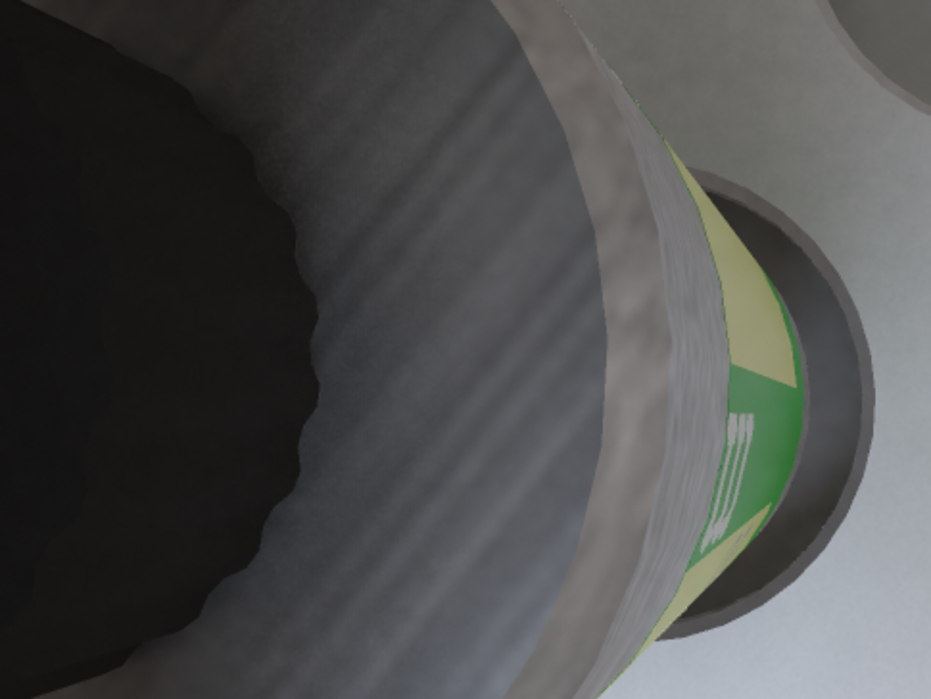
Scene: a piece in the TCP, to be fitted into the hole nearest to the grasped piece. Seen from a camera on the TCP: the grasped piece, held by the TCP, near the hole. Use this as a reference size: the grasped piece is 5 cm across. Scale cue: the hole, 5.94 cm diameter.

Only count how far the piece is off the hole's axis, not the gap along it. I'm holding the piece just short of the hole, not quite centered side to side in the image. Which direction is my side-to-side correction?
Rightward.
